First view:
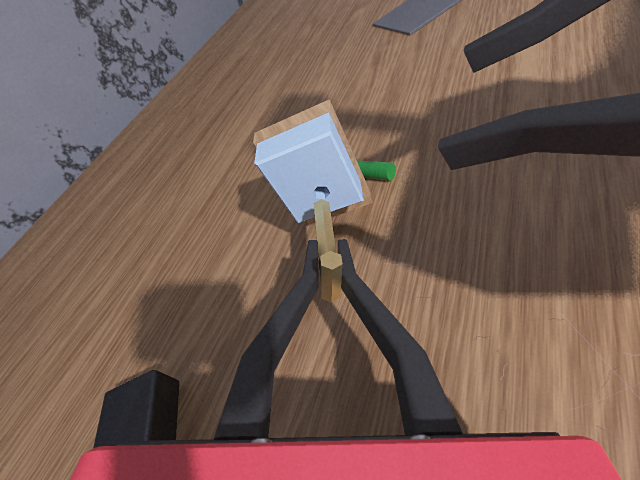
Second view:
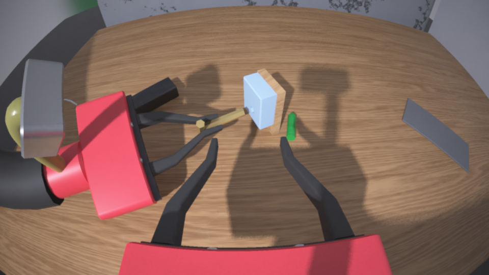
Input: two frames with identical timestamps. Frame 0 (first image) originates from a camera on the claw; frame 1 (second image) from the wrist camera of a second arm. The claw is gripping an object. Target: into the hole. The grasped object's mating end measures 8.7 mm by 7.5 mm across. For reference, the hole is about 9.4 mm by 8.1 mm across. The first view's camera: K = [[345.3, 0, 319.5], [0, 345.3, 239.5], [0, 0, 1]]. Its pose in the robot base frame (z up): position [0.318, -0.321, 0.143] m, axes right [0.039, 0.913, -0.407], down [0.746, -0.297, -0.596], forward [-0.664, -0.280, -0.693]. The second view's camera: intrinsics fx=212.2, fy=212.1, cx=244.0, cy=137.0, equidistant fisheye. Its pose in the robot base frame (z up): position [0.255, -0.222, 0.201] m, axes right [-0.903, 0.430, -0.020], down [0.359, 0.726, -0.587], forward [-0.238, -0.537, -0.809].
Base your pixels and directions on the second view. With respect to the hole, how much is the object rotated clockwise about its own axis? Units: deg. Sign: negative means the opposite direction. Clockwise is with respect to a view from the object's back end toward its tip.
24

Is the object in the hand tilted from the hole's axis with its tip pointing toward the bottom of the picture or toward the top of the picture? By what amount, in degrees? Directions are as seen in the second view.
up, 2°

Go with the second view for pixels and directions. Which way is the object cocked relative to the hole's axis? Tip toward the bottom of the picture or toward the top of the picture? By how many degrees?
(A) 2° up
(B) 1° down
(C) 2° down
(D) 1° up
A
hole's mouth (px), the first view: (321, 192)
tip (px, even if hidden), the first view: (321, 205)
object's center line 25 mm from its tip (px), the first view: (325, 242)
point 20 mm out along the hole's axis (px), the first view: (323, 220)
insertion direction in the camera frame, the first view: [-0.04, -0.75, 0.66]
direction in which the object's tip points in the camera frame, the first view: [-0.07, -0.73, 0.67]
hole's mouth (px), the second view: (252, 109)
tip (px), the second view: (243, 111)
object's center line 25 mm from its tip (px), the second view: (221, 120)
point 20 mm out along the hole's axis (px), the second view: (235, 115)
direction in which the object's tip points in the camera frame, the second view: [0.89, -0.38, 0.26]
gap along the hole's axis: 10 mm
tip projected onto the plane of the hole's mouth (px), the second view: (252, 108)
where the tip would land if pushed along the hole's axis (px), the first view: (320, 191)
